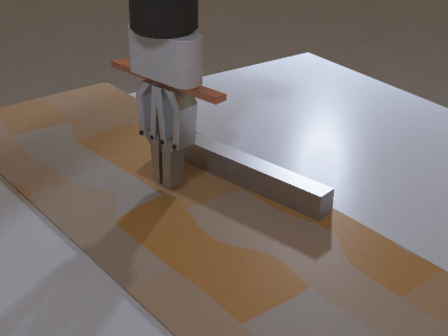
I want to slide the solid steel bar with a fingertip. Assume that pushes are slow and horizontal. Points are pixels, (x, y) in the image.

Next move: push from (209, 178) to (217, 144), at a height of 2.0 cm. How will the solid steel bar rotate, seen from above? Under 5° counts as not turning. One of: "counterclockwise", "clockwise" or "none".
clockwise

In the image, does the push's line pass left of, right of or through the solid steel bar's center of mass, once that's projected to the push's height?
Left of it

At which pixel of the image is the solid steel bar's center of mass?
(239, 168)

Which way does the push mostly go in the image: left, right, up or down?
up
